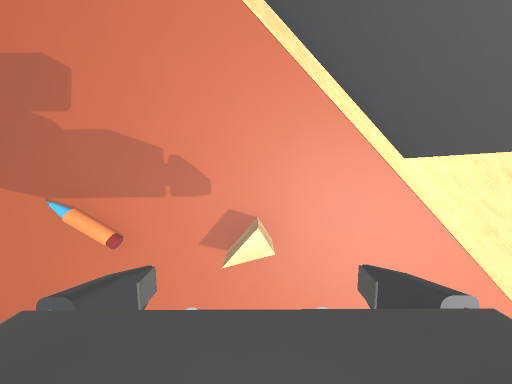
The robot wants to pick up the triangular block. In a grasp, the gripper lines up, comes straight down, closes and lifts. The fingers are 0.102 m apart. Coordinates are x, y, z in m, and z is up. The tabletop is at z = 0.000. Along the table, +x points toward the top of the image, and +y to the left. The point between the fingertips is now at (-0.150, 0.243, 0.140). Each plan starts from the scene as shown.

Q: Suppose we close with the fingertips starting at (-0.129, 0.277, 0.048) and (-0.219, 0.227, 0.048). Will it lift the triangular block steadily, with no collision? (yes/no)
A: no

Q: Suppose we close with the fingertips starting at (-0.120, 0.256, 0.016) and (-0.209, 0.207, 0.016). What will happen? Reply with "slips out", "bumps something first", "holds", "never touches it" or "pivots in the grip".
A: holds

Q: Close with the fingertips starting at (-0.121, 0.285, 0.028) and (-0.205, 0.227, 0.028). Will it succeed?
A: Yes.

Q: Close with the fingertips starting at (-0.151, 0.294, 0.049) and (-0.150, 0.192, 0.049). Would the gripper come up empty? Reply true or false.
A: true

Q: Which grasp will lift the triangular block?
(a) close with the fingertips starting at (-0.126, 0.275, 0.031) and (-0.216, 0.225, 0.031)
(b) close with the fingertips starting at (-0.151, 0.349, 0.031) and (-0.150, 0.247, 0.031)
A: (a)

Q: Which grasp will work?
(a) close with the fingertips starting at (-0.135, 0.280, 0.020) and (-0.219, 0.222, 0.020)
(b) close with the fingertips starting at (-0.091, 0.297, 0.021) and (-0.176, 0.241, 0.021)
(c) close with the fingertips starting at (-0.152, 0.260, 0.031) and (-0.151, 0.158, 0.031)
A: (a)

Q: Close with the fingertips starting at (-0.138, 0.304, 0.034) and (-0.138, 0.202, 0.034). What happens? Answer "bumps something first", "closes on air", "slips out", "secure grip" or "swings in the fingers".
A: closes on air

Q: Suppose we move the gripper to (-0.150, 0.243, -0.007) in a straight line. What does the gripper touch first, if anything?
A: The table

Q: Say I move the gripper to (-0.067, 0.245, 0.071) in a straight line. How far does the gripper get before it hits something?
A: All the way
